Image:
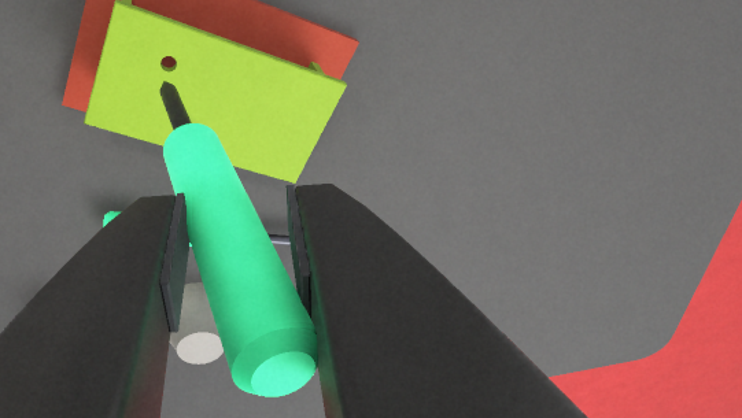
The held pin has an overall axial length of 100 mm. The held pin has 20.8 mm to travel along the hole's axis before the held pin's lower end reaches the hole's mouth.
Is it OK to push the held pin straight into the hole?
No. Tilt the held pin's back end 8° left, pivoting on its tip. Move the held pin 1.4 mm right and 2.7 mm to the far side. Then slide it straight in.
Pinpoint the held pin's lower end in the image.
(164, 82)
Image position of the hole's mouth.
(168, 64)
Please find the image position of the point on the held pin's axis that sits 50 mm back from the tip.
(201, 173)
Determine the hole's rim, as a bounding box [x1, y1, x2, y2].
[160, 56, 176, 71]
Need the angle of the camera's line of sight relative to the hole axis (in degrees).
20°
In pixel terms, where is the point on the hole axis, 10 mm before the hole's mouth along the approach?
(169, 76)
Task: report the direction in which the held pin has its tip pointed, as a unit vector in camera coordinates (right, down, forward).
[-0.26, -0.56, 0.79]
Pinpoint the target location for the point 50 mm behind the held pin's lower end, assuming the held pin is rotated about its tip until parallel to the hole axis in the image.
(166, 180)
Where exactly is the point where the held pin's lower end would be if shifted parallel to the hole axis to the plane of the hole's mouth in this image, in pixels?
(164, 55)
